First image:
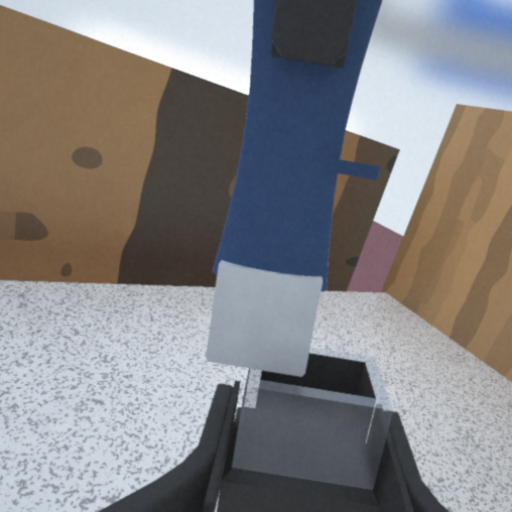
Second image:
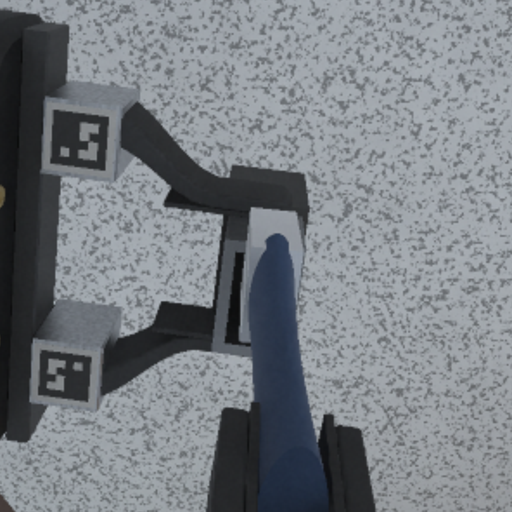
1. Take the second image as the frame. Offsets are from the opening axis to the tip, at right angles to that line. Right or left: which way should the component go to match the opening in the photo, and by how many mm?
Left, 2 mm
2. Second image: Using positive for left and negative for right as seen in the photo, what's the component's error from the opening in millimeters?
-2 mm
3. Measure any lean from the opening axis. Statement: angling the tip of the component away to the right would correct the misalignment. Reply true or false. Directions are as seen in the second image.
true
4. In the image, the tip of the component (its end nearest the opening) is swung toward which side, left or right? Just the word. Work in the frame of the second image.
left
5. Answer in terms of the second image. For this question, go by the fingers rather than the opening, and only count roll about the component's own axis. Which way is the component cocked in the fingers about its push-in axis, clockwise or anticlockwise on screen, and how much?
anticlockwise, 3°
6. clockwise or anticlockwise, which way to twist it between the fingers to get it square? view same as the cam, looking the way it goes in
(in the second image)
clockwise
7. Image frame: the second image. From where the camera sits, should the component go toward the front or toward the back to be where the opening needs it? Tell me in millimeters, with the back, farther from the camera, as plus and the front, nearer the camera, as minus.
+12 mm
